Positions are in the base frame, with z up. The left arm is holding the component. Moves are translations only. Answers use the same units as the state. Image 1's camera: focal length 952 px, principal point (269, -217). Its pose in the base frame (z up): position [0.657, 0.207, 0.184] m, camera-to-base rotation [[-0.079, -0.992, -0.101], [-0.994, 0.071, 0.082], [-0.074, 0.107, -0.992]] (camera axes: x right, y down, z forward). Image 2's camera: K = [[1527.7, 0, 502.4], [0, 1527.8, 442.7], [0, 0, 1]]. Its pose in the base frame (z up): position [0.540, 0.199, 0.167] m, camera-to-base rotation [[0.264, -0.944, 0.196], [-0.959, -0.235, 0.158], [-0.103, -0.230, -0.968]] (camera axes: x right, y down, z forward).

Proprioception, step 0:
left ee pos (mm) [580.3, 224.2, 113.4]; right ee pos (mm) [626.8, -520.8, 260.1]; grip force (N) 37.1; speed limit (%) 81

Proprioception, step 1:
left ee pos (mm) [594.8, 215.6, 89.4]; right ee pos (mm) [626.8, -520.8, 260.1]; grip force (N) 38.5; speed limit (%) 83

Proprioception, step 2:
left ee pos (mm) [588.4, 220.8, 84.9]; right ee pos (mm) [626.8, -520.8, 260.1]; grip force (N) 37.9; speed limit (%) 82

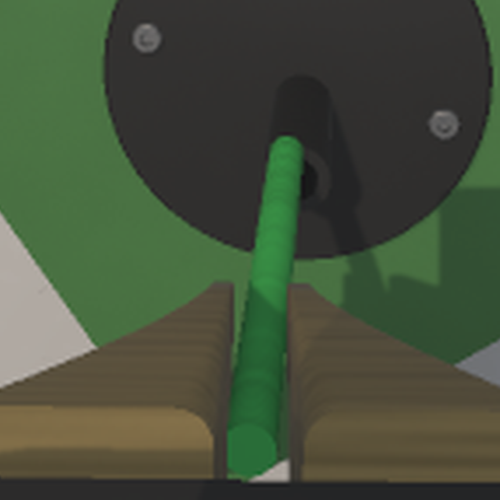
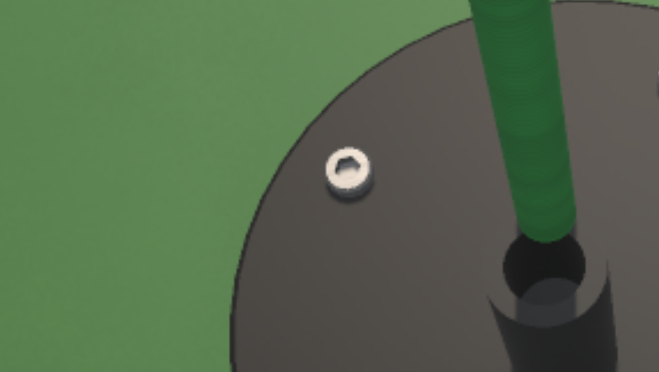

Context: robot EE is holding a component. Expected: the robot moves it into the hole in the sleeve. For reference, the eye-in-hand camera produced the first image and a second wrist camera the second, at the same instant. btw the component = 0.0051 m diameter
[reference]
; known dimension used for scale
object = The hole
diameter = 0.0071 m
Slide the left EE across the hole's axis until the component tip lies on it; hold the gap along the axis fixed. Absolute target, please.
[583.9, 219.8, 84.9]
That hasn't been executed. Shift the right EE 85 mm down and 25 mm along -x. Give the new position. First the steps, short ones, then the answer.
Now at [626.8, -520.8, 260.1]
Move by [-25.0, 0.0, -85.0]
x: 626.8 - 25.0 = 601.8
y: -520.8 + 0.0 = -520.8
z: 260.1 - 85.0 = 175.1
So: [601.8, -520.8, 175.1]
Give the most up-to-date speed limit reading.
82%
